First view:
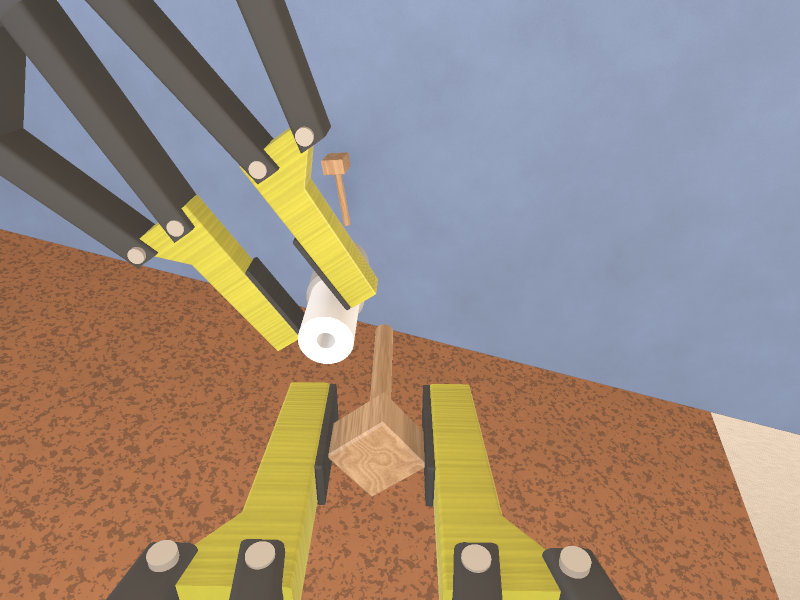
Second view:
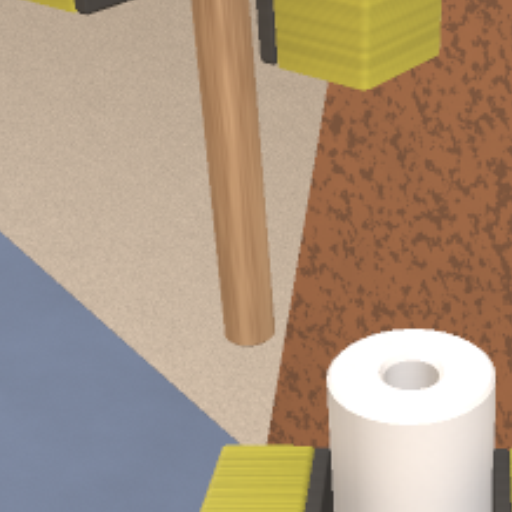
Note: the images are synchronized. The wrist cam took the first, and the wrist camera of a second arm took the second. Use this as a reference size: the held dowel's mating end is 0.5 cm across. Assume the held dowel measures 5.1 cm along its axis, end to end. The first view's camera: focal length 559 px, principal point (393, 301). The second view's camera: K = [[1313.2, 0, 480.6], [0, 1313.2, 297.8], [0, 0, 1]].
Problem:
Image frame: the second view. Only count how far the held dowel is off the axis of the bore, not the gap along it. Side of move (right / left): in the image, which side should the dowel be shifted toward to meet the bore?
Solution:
Right
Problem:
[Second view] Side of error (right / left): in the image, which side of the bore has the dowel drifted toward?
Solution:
Left
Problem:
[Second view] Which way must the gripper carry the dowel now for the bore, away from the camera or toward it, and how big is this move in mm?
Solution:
Toward the camera, 8 mm.
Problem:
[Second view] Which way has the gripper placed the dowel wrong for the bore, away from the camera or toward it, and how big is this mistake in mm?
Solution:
Away from the camera, 8 mm.
